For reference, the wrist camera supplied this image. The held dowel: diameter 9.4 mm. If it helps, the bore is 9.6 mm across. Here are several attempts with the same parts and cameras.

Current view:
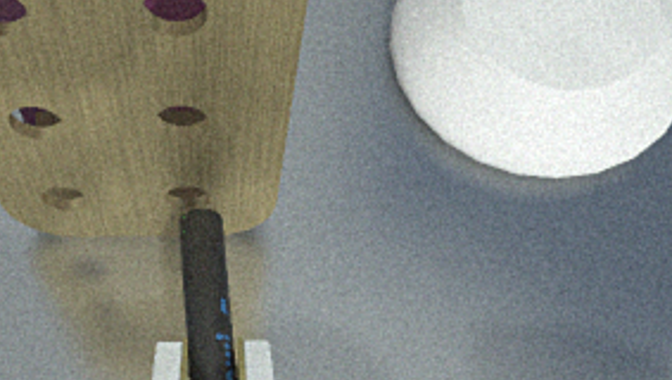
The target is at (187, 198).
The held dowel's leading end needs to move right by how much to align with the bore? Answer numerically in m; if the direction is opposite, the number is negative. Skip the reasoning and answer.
-0.0028
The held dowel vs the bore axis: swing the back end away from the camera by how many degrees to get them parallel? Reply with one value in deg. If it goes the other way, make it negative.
1.0
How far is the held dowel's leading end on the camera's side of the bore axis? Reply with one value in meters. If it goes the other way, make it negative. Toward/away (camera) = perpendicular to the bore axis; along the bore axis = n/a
-0.0001
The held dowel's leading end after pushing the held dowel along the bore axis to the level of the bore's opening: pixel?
(200, 198)

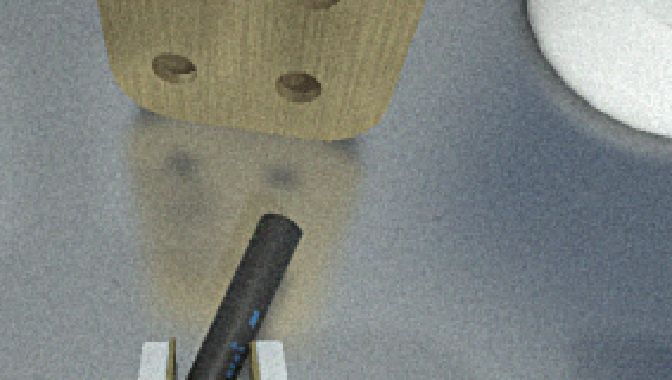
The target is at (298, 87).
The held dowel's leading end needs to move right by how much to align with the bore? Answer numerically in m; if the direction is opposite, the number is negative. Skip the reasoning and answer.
-0.0013
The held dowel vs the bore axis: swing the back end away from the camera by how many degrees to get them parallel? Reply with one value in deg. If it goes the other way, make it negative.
-6.0
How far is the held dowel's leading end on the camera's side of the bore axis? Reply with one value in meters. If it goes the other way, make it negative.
-0.0064
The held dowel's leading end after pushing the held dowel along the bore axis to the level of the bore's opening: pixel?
(301, 108)

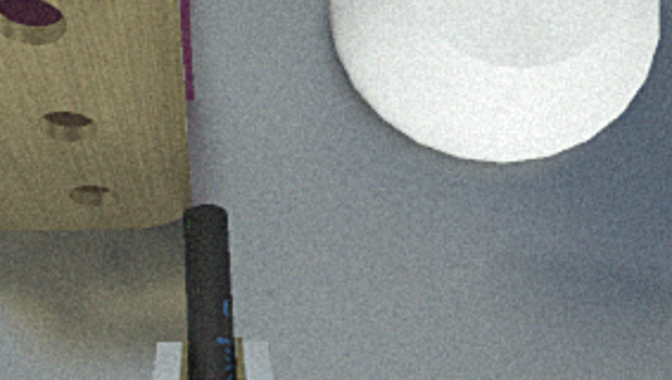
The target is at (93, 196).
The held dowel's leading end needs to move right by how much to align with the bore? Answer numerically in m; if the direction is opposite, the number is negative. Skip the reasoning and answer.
-0.0224
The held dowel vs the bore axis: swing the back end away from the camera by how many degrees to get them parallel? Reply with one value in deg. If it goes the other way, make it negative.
0.4
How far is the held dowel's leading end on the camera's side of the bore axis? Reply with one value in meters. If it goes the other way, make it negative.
-0.0061
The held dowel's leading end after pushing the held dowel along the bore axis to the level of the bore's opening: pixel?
(204, 211)

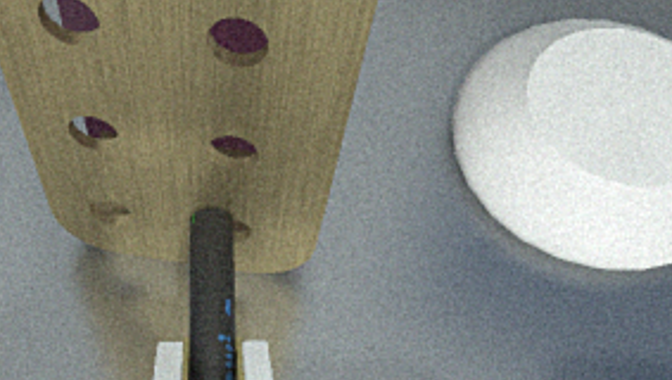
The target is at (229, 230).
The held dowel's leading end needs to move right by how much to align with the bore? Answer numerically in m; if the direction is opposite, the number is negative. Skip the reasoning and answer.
0.0043
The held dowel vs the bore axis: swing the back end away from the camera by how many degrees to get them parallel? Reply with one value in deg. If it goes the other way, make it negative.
-3.5
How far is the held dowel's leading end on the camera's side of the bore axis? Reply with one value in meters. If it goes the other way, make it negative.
0.0050
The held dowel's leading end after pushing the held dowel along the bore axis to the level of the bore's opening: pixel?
(212, 213)

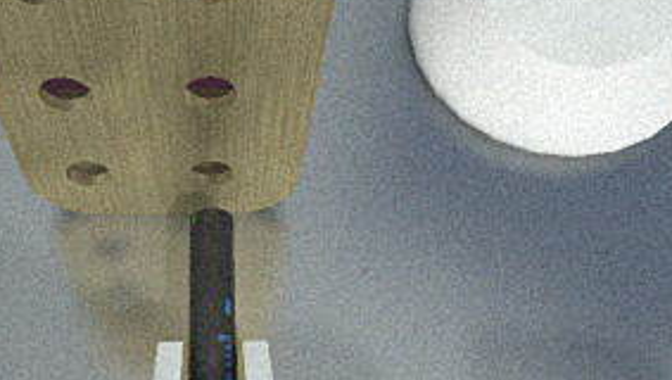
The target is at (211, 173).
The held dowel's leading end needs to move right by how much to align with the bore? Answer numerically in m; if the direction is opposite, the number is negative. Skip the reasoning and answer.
0.0000
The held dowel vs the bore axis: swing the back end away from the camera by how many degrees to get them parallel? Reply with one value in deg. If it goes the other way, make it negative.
0.0
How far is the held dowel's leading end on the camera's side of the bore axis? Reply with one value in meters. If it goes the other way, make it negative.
0.0000
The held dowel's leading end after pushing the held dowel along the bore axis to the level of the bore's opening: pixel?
(211, 173)
